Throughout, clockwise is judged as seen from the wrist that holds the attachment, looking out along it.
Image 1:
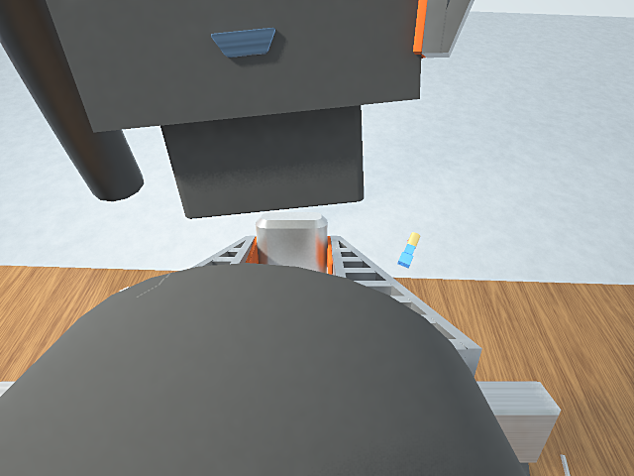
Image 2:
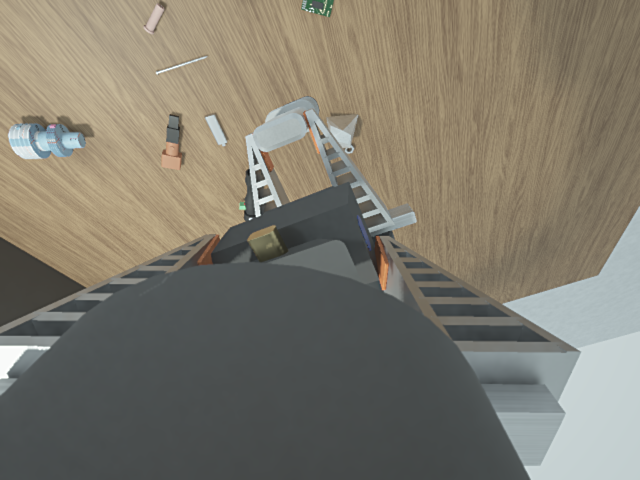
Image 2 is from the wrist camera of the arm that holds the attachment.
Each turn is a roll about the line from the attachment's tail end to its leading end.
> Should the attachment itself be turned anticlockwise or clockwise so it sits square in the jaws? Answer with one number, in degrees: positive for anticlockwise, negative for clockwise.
-23.9
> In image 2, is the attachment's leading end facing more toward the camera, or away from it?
Away
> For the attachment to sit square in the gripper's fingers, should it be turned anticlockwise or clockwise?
Clockwise
